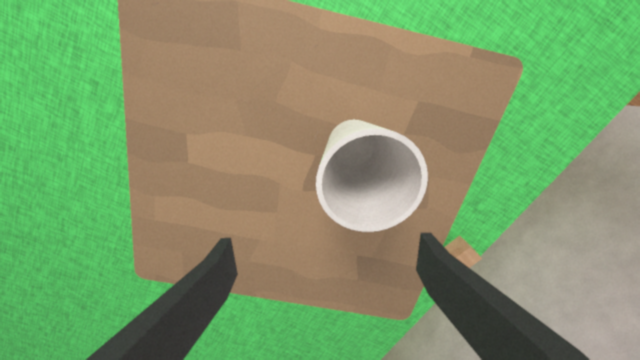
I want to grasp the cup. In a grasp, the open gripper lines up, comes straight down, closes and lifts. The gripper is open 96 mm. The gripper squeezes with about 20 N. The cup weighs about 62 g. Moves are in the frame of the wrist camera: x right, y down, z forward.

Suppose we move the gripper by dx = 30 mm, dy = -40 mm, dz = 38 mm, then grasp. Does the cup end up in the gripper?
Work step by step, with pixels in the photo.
Open fingertips: (297, 180) and (441, 176)
Their height above the table: 89 mm
Way in: clear.
The fingers overlap it by 12 mm from their tips.
Width at the pads: 68 mm
Once gripped, the pads press on it head-on.
Weight: about 62 g
Center of mass: (359, 159), 2 mm horizontally from the middle of where it's gripped
The pads can hold that.
Answer: Yes

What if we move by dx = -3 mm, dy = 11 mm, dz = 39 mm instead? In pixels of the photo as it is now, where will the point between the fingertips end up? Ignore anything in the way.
(320, 254)

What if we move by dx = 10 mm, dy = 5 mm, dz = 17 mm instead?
(342, 254)

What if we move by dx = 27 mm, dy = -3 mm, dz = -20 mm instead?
(386, 260)

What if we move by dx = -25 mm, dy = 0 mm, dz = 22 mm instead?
(283, 243)

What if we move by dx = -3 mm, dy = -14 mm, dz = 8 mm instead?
(319, 224)

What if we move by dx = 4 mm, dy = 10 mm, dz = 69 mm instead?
(328, 241)

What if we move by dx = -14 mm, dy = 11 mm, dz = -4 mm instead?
(298, 279)

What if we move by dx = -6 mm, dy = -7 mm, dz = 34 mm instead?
(315, 229)
